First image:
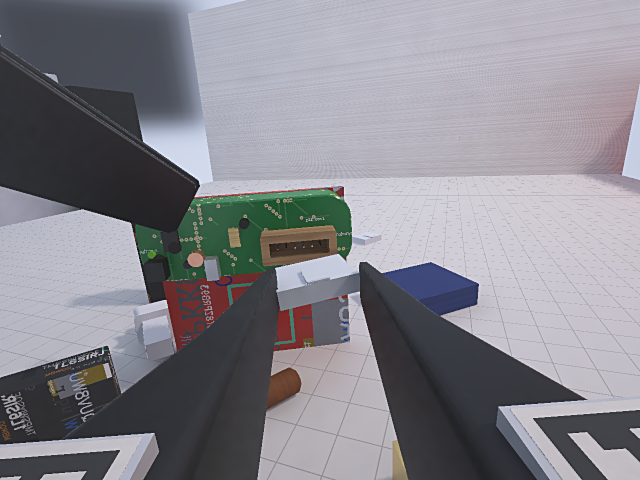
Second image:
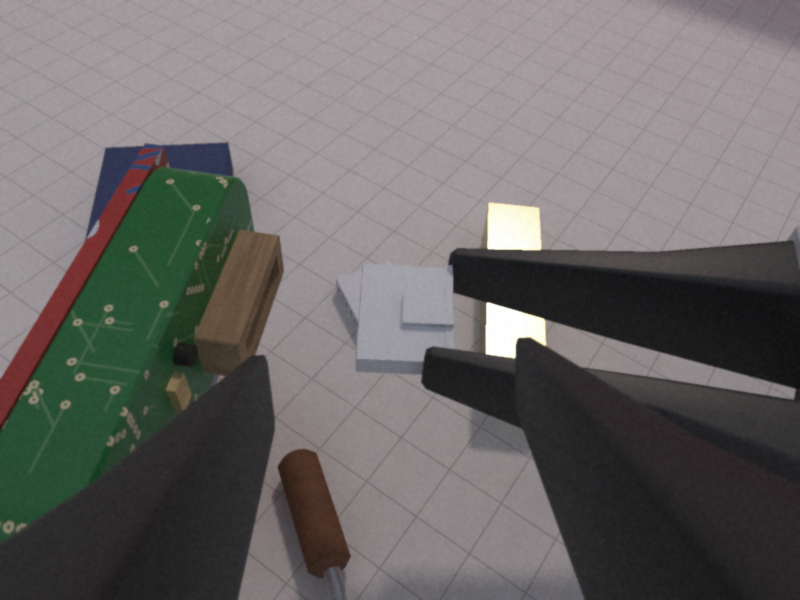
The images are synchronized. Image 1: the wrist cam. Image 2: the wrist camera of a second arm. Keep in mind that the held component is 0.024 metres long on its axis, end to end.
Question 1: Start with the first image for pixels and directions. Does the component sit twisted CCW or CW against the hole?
It sits twisted 5° CCW.

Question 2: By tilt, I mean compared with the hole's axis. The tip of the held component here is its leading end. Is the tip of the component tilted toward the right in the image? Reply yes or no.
no

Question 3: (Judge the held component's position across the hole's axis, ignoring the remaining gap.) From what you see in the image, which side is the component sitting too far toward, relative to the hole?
The right

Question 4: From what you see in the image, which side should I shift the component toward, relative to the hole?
The left

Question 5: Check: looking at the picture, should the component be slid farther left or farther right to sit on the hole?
Farther left

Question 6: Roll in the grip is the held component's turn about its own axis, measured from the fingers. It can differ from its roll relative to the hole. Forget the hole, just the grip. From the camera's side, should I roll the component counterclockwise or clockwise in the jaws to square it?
clockwise

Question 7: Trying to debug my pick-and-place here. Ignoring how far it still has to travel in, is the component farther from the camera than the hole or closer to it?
Farther
